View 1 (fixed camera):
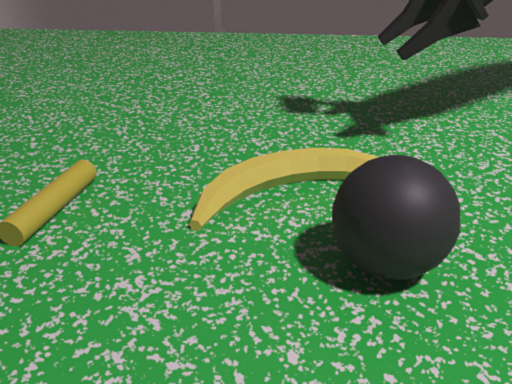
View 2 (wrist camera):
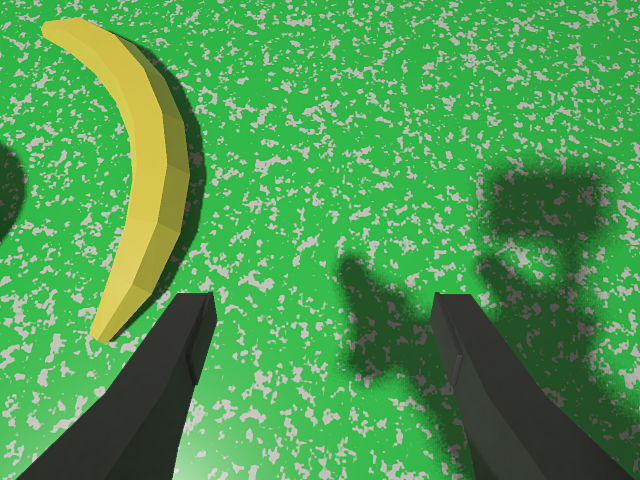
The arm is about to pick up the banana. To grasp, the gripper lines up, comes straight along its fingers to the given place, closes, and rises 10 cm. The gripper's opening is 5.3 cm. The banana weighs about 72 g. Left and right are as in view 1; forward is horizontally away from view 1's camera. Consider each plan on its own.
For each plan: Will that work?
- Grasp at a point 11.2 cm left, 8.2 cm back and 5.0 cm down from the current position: No
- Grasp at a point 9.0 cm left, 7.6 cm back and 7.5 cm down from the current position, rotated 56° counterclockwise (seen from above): No
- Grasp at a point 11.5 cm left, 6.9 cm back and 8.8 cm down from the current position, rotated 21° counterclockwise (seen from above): No
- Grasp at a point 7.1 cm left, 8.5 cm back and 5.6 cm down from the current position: No
